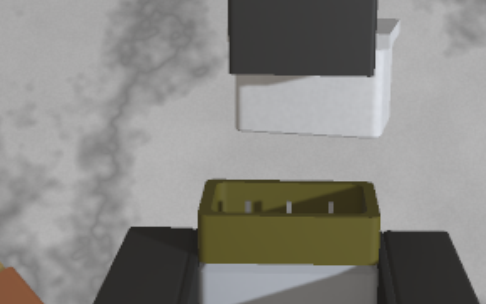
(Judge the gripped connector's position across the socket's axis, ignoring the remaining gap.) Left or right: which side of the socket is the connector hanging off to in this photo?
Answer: right
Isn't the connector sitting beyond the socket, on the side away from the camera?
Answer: Yes
